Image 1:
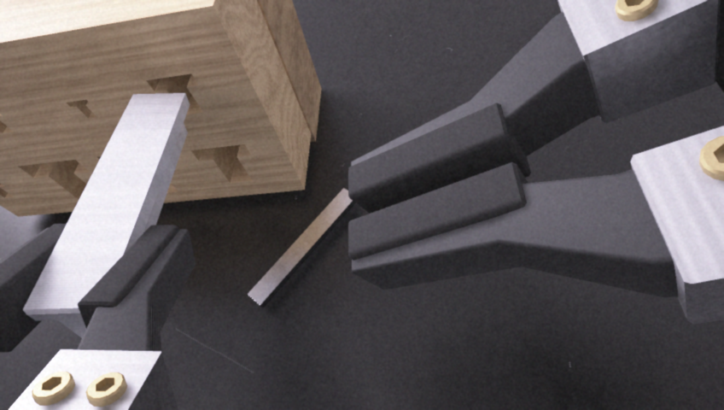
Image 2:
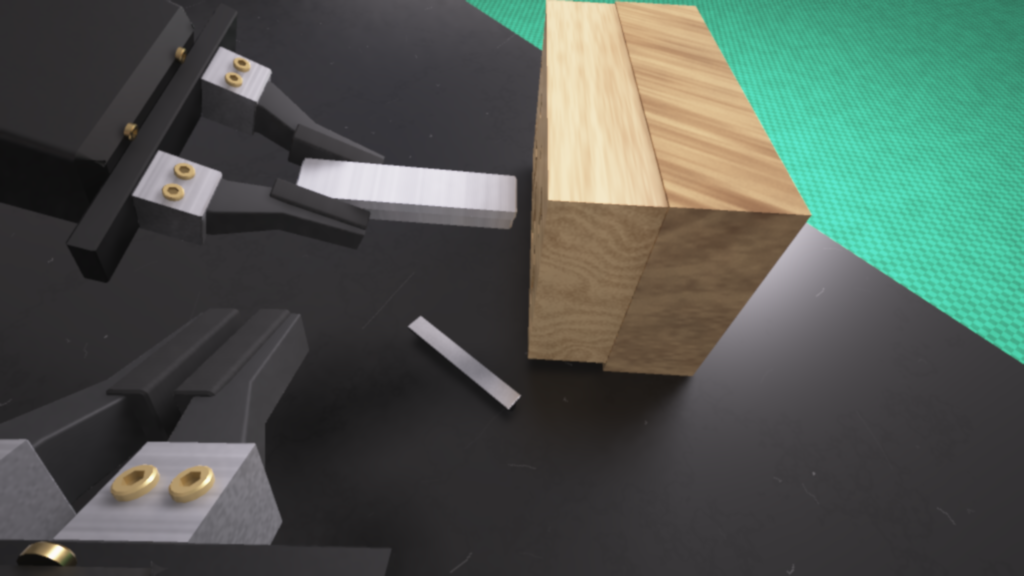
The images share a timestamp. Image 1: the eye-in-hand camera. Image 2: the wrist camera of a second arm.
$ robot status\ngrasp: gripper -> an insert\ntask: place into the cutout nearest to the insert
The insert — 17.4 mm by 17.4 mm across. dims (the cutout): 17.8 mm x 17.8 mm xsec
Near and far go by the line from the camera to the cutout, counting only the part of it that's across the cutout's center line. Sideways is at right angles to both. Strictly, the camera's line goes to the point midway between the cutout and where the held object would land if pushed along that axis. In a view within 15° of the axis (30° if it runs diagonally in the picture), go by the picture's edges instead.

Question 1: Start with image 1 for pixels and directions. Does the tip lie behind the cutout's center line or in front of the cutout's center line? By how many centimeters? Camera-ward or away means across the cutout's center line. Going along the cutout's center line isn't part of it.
0.08 cm in front

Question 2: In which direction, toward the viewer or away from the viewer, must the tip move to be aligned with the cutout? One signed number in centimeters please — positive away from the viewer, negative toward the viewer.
0.08
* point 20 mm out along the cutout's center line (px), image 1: [166, 135]
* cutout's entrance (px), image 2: [540, 214]

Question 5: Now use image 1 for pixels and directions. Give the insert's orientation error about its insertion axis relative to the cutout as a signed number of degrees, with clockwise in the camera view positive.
10°
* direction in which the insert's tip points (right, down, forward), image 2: [0.99, 0.06, 0.11]
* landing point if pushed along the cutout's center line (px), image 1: [177, 92]
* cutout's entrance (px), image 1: [181, 96]
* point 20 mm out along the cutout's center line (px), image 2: [490, 211]
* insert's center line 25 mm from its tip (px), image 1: [149, 162]
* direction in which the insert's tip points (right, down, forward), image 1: [-0.03, -0.77, 0.63]
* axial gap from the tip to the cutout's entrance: 1.05 cm
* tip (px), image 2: [514, 208]

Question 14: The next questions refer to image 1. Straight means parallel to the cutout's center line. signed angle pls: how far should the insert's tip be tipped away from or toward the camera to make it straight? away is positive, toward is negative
-6°

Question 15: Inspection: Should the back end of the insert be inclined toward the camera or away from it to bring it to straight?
The back end should be inclined 6° away from the camera.

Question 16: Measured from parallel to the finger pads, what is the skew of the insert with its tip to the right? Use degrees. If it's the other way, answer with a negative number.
-3
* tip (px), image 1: [169, 112]
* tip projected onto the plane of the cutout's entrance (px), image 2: [540, 209]
